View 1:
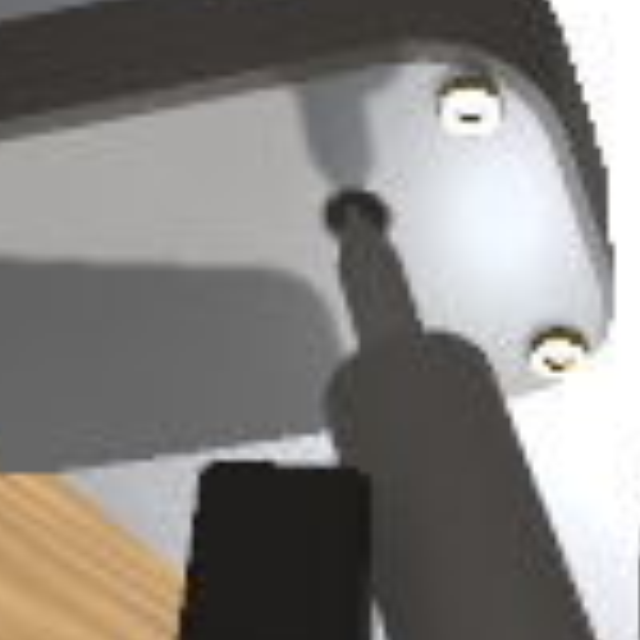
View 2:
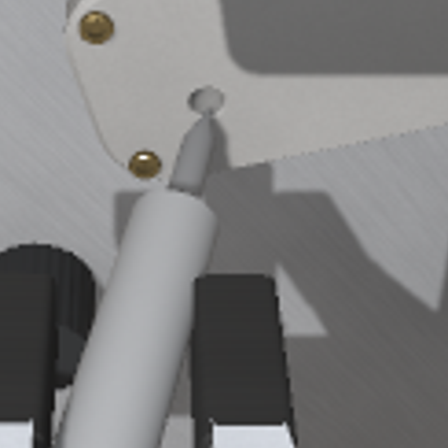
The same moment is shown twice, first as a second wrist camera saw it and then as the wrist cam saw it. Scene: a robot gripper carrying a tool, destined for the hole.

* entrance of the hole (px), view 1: [355, 217]
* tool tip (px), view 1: [351, 209]
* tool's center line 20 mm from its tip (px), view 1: [407, 386]
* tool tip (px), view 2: [208, 110]
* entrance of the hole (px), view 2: [207, 103]
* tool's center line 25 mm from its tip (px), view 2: [167, 246]
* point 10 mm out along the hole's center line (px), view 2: [210, 152]
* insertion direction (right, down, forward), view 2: [0.01, -0.63, 0.77]
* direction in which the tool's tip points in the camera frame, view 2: [0.25, -0.65, 0.71]
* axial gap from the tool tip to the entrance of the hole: 0.2 mm
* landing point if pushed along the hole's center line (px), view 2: [208, 109]
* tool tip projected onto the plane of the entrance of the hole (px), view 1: [351, 207]
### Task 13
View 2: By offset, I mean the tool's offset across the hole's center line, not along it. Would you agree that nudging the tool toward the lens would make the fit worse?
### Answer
No
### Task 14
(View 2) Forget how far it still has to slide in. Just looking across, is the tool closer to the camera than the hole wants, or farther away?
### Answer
farther away
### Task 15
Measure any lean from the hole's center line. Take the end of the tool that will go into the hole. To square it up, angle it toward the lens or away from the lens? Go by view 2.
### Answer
Away from the lens
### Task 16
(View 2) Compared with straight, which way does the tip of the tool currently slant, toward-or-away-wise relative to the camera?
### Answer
Toward the camera
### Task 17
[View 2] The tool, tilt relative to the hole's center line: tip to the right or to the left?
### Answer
right
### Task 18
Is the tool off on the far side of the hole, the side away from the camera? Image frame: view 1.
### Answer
No
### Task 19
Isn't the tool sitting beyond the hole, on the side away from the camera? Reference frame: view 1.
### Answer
No
